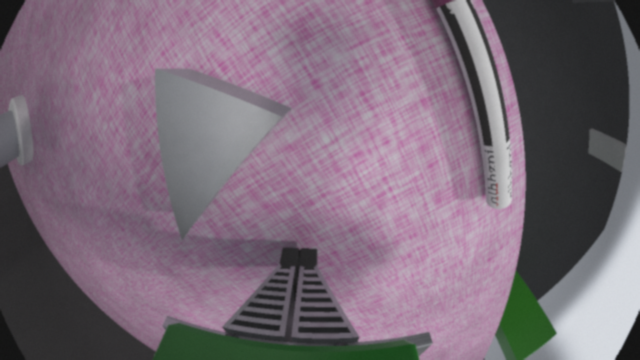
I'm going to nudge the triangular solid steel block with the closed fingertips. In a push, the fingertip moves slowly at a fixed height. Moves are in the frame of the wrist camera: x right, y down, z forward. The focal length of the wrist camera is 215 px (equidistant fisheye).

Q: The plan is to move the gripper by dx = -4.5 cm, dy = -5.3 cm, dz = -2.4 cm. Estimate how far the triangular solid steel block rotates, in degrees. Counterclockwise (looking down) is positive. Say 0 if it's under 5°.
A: -46
